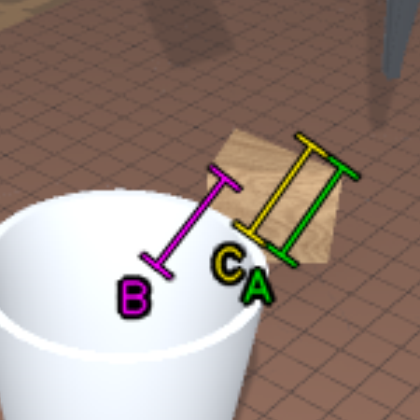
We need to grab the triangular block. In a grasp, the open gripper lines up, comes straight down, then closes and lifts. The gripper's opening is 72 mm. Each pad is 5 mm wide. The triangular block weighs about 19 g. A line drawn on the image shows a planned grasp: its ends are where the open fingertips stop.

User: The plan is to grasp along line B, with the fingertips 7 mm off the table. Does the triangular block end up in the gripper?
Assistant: No
